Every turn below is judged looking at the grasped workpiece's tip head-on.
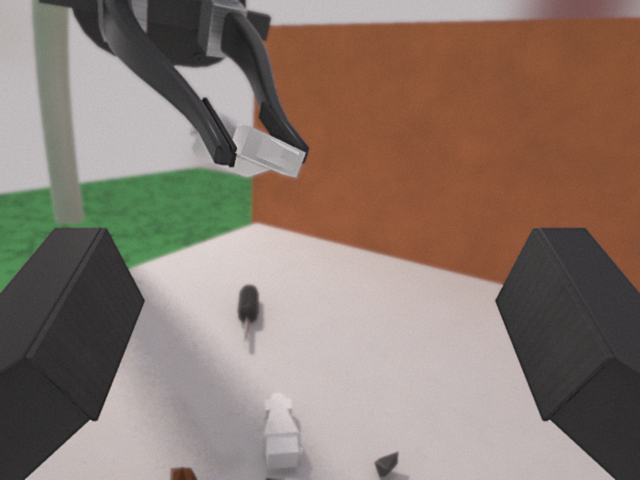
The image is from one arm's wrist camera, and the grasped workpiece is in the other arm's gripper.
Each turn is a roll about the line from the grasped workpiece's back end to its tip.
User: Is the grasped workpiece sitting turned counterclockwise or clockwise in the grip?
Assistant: clockwise
